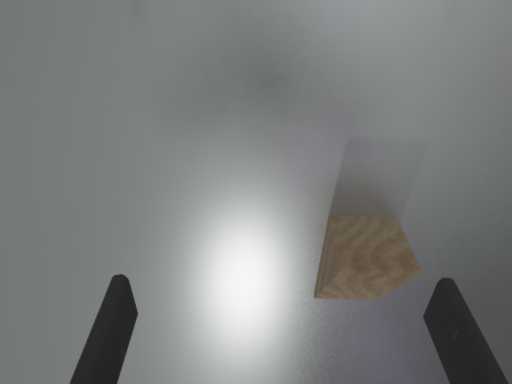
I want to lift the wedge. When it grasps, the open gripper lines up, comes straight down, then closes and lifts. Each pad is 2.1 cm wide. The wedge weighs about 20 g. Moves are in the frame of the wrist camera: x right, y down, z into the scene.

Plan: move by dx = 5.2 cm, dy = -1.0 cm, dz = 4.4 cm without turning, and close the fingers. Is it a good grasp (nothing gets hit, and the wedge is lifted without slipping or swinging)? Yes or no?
Yes
